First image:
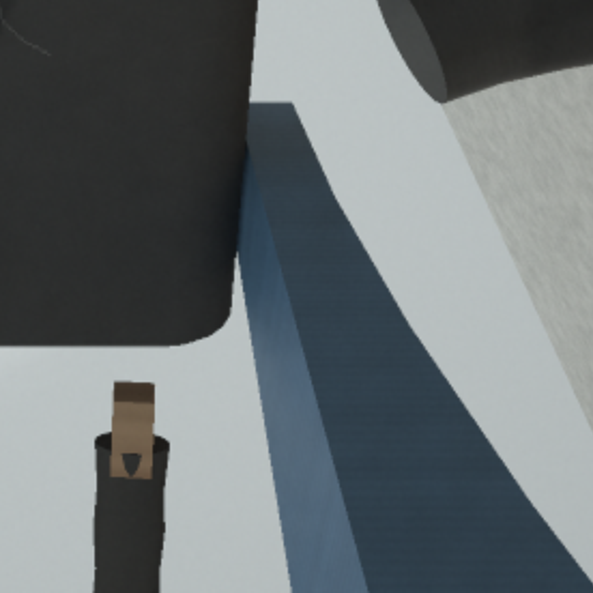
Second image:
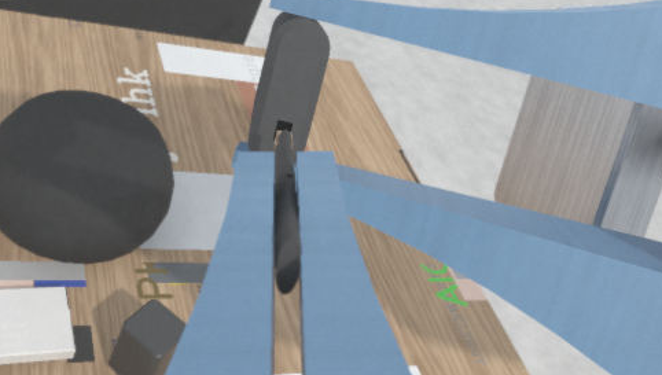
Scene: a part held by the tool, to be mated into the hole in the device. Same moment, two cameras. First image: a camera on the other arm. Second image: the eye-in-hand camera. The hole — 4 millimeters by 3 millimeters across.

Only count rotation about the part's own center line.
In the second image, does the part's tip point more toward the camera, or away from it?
away

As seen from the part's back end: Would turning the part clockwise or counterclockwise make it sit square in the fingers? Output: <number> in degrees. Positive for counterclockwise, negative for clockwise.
10
